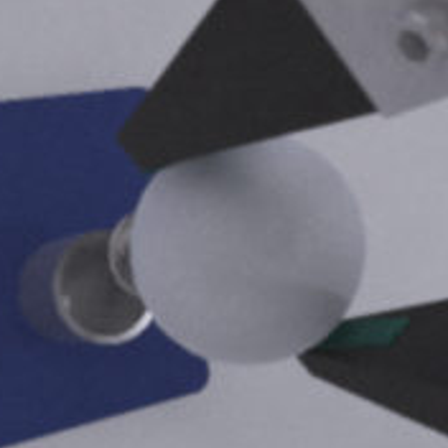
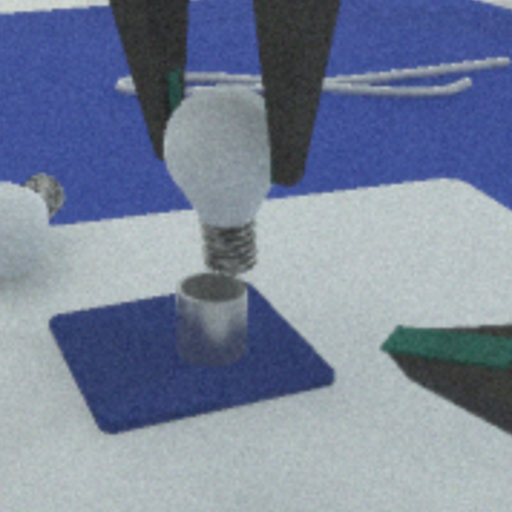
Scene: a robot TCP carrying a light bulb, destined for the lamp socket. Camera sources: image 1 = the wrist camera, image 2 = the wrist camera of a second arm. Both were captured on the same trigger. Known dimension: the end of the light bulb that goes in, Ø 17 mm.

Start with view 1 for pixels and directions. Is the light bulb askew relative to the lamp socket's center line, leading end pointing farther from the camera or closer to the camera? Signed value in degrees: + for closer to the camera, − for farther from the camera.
-4
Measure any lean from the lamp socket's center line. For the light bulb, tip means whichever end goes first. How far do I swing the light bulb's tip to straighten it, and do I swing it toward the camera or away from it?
4°, toward the camera
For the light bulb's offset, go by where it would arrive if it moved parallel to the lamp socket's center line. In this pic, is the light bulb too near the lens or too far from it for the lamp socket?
Too far
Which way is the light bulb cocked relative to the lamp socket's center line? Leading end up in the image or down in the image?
Up
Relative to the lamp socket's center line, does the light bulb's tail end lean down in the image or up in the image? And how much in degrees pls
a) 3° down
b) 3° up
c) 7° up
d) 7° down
a
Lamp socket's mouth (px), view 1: (107, 287)
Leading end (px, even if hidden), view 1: (150, 253)
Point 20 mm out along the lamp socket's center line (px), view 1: (154, 282)
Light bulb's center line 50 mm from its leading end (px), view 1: (291, 247)
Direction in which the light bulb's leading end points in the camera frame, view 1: [-0.42, -0.08, 0.91]
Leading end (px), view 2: (230, 263)
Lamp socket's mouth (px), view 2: (211, 286)
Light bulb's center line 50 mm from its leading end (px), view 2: (222, 104)
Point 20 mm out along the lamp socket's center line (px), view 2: (211, 224)
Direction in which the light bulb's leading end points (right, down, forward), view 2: [0.06, 0.88, 0.47]
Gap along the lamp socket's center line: 4 mm
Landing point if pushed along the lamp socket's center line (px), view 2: (230, 275)
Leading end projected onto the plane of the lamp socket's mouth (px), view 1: (140, 255)
